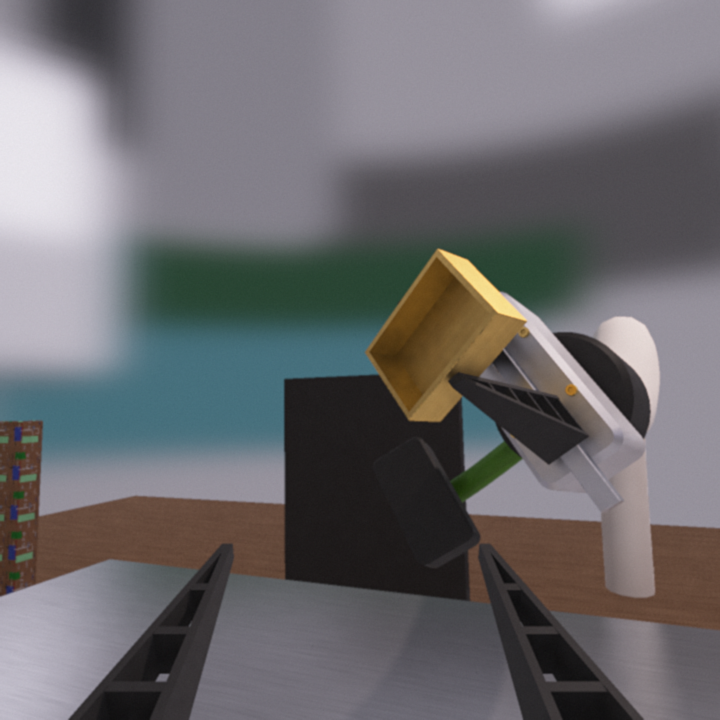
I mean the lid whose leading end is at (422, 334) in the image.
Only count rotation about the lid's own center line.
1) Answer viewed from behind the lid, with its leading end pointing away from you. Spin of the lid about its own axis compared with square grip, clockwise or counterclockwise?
Clockwise

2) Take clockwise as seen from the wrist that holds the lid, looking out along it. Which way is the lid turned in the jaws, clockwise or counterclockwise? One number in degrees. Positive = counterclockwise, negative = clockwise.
-4
